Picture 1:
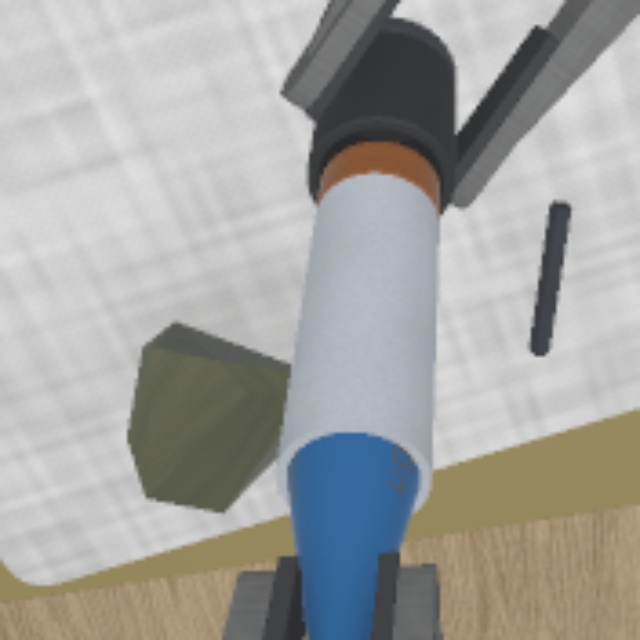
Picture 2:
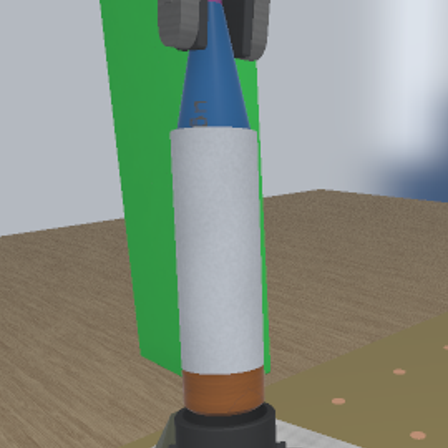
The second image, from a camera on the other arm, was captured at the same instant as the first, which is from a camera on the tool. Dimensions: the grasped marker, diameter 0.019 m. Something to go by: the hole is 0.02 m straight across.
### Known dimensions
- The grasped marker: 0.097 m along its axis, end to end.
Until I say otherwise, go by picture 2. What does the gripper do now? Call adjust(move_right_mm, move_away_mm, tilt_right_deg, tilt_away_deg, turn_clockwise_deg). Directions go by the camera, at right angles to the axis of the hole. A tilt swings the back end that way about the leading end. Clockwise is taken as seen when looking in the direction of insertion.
adjust(0.0, 0.1, 0, 0, 0)
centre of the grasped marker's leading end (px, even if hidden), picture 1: (380, 188)
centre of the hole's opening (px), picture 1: (381, 181)
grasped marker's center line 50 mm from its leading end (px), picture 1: (360, 410)
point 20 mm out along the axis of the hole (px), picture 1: (374, 258)
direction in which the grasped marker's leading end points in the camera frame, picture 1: [-0.03, -0.62, 0.78]
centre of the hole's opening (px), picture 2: (225, 411)
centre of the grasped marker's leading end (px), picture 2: (224, 404)
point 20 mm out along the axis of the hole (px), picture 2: (221, 328)
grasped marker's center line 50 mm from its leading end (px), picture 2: (216, 188)
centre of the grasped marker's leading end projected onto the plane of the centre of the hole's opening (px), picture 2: (225, 412)
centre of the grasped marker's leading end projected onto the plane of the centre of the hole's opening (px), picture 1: (381, 181)
